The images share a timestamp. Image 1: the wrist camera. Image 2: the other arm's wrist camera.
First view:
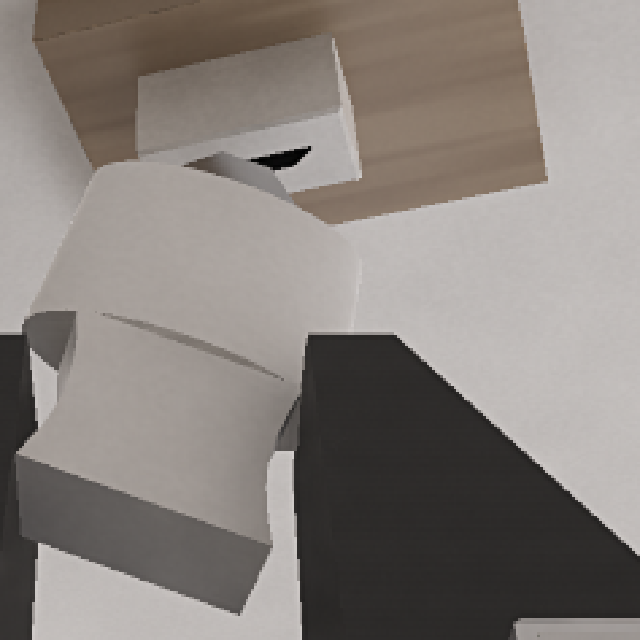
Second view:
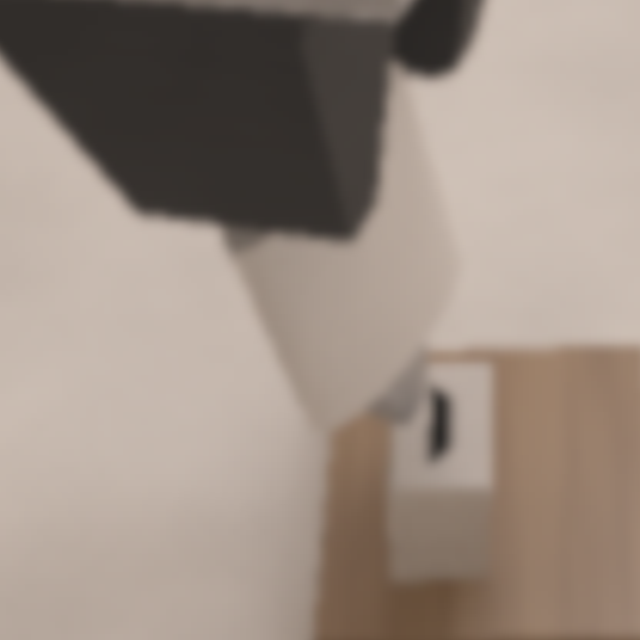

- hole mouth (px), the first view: [250, 167]
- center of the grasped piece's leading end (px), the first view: [245, 163]
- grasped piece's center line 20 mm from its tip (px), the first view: [203, 298]
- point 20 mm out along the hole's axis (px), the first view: [261, 340]
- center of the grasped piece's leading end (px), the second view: [416, 408]
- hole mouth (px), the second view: [440, 423]
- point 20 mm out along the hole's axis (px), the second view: [437, 227]
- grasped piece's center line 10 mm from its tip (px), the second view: [384, 328]
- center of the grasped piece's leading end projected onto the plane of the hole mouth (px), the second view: [416, 423]
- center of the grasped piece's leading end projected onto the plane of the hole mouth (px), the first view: [244, 150]

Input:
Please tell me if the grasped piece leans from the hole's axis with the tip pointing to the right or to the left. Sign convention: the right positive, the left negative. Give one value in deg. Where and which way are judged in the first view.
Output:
+11

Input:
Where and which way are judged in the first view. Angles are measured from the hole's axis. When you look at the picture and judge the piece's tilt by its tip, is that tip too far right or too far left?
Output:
The tip is too far right.

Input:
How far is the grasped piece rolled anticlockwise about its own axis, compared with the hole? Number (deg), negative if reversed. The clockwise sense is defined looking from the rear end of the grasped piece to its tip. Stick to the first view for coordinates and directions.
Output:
-31

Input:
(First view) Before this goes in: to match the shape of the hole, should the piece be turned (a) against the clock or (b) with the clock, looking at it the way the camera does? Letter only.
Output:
a

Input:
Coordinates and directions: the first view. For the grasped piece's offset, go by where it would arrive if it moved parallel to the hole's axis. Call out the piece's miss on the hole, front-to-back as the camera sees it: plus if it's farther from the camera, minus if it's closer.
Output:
-2.2 mm

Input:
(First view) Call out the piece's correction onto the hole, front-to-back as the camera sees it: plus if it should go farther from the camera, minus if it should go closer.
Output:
+2.2 mm

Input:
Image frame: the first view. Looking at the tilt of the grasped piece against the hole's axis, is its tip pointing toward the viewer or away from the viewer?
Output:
away

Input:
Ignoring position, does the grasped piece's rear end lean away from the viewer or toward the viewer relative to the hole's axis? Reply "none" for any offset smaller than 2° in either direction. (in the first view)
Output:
toward

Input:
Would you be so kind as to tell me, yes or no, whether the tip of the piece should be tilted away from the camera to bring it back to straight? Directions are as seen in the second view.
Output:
No

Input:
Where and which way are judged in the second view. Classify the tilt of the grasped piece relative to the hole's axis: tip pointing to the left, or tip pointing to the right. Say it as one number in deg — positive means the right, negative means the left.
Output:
+15

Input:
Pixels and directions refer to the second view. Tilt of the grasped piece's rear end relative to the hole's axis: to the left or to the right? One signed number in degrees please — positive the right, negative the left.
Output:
-15
